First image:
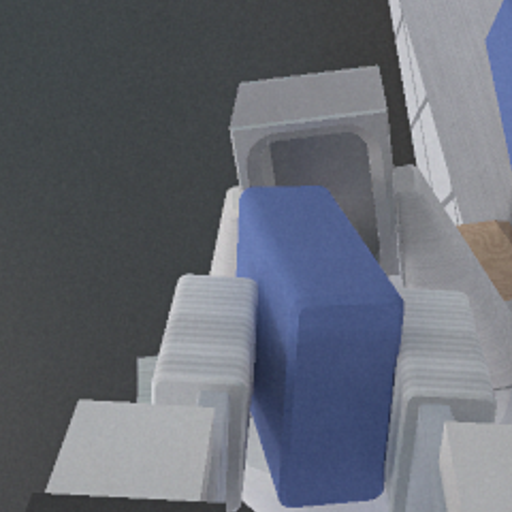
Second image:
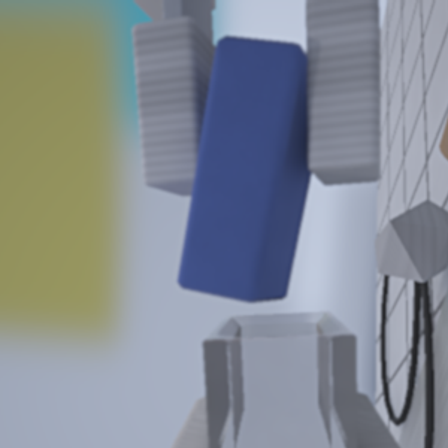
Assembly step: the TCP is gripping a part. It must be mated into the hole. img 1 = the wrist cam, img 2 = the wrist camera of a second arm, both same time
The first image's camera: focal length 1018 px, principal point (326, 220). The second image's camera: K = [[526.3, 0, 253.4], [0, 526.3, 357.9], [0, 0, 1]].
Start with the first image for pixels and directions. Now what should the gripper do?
Tilt the part's back end 13 degrees left and 3 degrees away from the camera, pivoting on its leading end. Turn it 12 degrees counterclockwise, as seen from its back end. Move the part 7.0 mm right and 3.9 mm toward the camera. Then slide it straight in.
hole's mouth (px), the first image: (324, 236)
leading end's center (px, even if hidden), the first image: (279, 274)
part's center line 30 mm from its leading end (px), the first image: (324, 371)
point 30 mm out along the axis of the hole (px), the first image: (326, 334)
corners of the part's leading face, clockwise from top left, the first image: (244, 190), (323, 189), (312, 351), (237, 355)
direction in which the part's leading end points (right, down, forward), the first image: [-0.24, -0.37, 0.90]
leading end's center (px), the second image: (237, 294)
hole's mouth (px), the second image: (278, 322)
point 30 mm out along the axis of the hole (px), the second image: (273, 161)
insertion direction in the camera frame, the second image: [0.04, 0.98, 0.18]
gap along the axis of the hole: 5.9 mm
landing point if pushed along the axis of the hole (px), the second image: (239, 325)
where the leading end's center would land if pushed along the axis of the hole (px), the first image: (280, 257)
